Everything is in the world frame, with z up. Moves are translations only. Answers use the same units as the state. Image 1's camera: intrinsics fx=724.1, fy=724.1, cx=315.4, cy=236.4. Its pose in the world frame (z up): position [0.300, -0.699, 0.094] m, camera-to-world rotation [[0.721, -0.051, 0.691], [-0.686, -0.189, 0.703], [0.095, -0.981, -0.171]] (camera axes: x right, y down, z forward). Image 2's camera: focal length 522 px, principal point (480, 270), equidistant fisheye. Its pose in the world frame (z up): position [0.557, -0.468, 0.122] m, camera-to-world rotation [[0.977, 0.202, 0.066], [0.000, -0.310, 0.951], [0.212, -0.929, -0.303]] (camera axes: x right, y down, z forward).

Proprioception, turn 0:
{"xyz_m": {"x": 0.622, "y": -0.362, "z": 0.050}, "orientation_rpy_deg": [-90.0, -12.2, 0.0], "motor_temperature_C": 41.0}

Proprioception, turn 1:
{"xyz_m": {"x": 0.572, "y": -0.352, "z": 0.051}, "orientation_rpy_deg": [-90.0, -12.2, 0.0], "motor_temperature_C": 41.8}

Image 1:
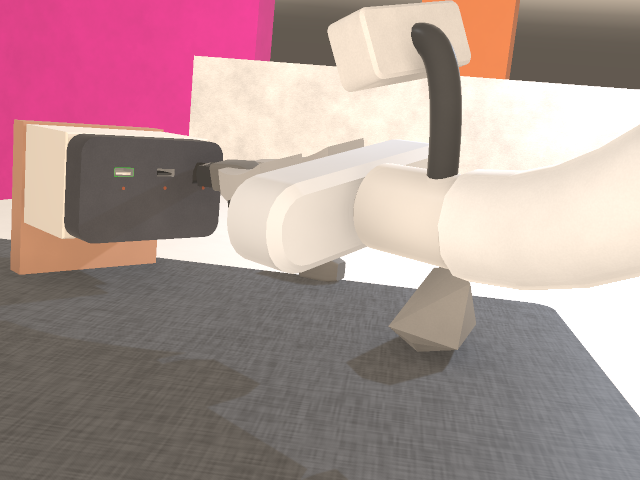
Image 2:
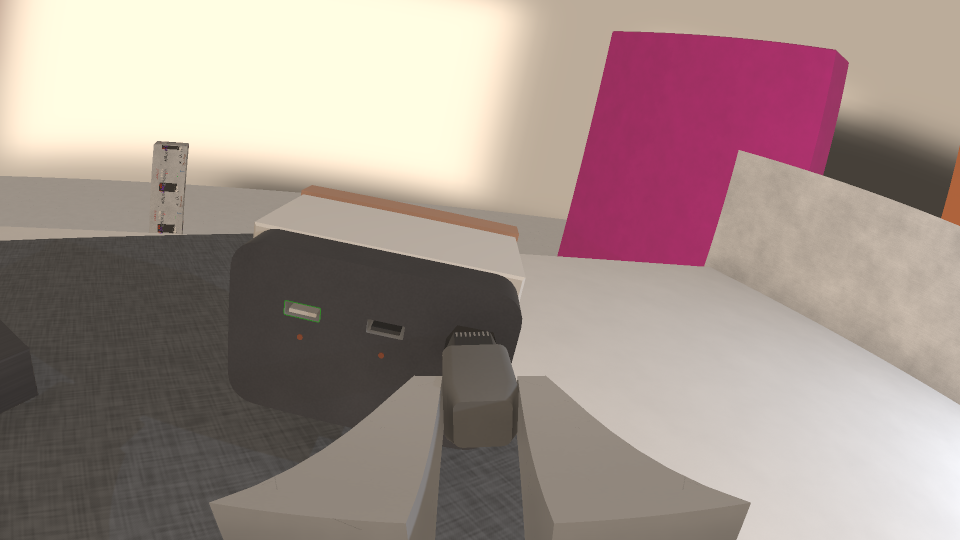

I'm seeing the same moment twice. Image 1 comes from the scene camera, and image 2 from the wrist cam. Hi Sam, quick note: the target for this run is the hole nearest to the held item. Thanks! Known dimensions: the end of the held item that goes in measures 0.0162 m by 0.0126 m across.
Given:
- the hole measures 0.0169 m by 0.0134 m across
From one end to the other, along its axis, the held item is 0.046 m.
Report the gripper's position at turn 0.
{"x": 0.622, "y": -0.362, "z": 0.050}
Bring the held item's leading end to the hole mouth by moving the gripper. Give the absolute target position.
{"x": 0.572, "y": -0.350, "z": 0.051}
